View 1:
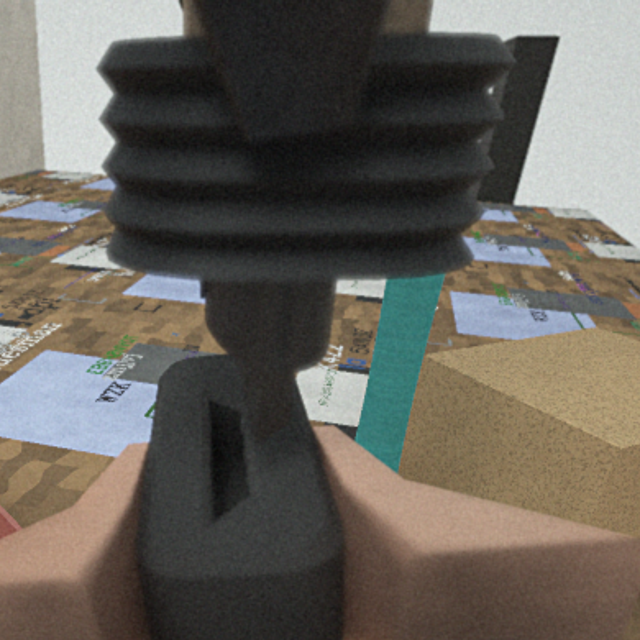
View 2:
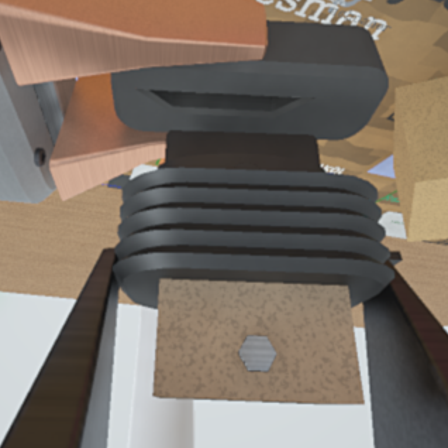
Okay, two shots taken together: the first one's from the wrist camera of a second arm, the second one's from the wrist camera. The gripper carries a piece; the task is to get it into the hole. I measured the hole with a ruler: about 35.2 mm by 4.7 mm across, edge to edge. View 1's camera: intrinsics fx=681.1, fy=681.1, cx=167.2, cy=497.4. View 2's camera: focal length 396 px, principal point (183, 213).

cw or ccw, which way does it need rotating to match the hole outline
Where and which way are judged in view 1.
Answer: cw
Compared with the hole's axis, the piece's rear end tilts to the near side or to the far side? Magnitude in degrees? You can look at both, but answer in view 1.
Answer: 0°
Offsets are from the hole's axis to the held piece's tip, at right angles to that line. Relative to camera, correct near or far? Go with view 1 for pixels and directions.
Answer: Near
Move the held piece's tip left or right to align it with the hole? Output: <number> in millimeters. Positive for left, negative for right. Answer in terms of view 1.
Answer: 4.7
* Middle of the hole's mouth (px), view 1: (226, 443)
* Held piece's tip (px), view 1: (259, 387)
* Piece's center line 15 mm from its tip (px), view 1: (266, 270)
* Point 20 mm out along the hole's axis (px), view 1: (213, 289)
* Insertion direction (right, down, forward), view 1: [0.12, 0.85, 0.51]
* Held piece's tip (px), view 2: (240, 137)
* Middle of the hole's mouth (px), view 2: (224, 104)
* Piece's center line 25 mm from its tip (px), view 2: (243, 236)
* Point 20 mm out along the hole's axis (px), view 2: (227, 173)
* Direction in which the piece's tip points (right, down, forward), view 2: [0.04, -0.90, 0.43]
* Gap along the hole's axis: 5.6 mm
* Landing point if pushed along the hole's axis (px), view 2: (238, 120)
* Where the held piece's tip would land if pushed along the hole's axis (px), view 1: (261, 426)
